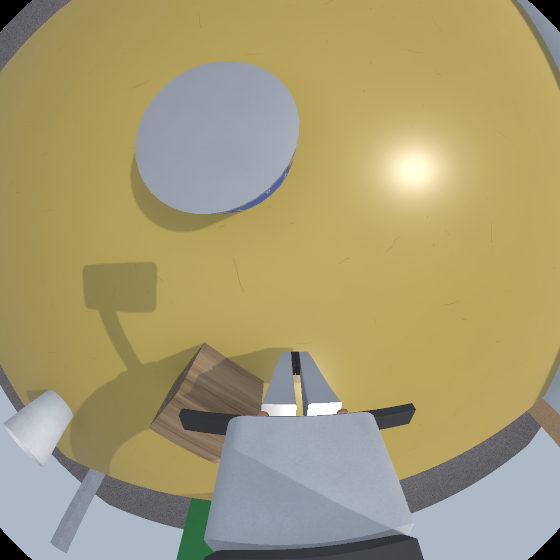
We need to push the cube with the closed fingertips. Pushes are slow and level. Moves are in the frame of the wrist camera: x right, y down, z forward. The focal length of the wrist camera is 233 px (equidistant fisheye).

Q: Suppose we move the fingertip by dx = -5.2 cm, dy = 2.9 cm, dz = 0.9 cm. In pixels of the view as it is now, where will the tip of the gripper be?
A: (223, 387)

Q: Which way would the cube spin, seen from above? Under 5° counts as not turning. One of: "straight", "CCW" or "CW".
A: straight
